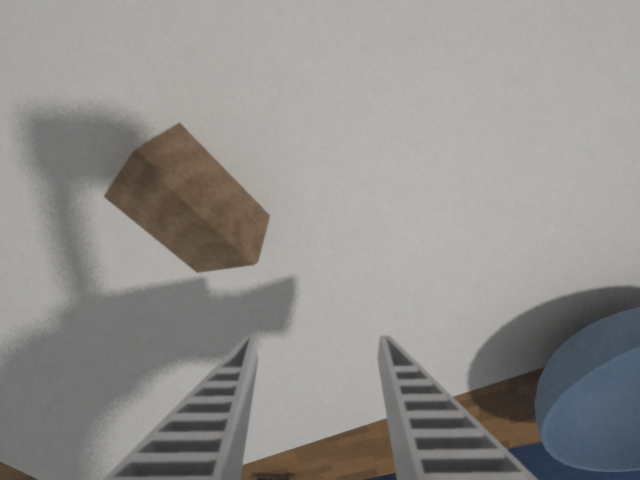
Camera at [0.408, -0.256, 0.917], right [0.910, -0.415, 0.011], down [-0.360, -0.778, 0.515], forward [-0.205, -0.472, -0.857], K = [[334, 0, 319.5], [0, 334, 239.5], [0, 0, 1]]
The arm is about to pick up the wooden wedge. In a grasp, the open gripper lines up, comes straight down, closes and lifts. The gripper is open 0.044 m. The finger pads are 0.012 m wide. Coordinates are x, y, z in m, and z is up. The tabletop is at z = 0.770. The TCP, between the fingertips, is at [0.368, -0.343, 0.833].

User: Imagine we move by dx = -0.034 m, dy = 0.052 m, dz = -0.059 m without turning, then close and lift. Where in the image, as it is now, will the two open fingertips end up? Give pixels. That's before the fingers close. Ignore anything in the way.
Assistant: [154, 196] and [250, 196]

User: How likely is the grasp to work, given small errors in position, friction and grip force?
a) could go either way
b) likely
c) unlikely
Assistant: c
